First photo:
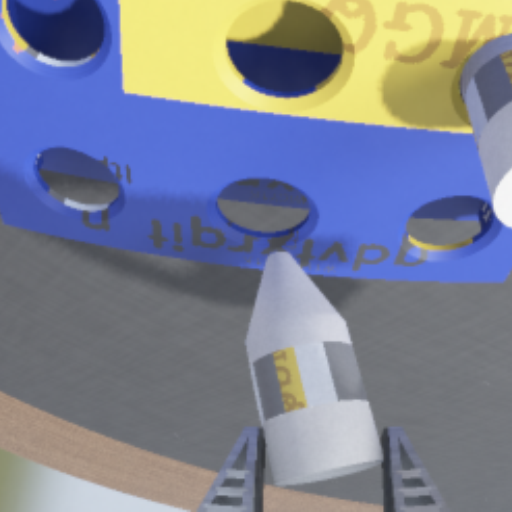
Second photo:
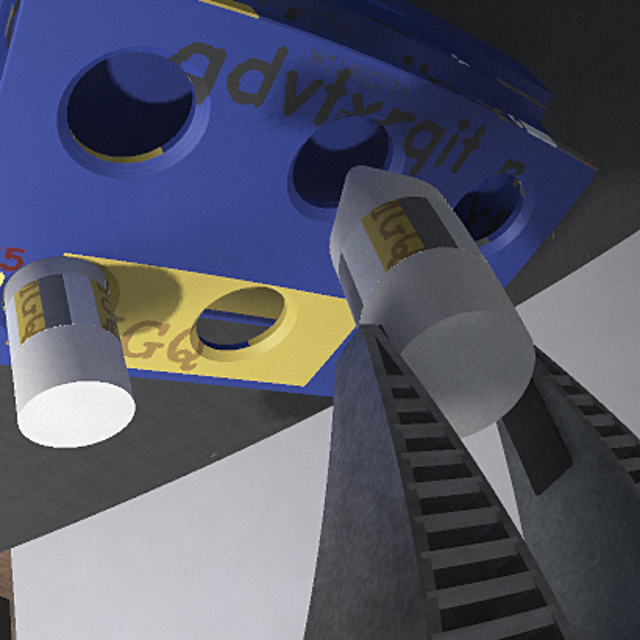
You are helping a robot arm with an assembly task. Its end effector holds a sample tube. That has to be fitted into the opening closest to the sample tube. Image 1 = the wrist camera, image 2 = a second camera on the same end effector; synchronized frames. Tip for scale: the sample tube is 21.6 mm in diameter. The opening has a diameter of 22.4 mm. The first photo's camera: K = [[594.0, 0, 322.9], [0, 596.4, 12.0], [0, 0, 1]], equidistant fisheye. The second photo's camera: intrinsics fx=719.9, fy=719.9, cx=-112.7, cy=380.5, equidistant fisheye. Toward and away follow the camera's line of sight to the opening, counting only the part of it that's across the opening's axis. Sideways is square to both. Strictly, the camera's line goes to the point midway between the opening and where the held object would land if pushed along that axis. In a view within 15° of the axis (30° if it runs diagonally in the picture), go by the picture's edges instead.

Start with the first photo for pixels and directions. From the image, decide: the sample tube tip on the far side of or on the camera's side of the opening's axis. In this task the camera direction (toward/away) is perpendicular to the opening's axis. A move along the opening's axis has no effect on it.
Far side
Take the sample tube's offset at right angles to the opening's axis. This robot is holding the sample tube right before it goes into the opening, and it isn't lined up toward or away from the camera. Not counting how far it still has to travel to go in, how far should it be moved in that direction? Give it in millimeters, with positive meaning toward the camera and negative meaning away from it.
+4.1 mm
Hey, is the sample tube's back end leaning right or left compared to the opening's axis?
Right
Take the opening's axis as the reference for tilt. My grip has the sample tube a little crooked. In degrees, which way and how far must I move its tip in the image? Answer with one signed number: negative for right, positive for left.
-14°
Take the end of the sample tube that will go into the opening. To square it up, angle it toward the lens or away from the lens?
Away from the lens
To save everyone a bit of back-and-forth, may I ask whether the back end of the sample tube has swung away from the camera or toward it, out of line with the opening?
Away
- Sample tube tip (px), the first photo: (278, 257)
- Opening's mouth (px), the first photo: (262, 215)
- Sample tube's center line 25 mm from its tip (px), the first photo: (301, 358)
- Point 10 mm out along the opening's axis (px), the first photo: (259, 249)
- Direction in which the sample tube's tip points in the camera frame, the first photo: [-0.23, -0.63, 0.74]
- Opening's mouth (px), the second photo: (348, 170)
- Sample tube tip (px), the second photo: (359, 179)
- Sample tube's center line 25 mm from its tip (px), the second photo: (404, 259)
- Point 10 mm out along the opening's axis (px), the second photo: (370, 205)
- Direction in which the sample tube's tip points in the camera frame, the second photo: [0.24, -0.68, 0.69]
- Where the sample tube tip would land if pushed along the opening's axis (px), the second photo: (339, 149)
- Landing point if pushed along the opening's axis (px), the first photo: (280, 227)
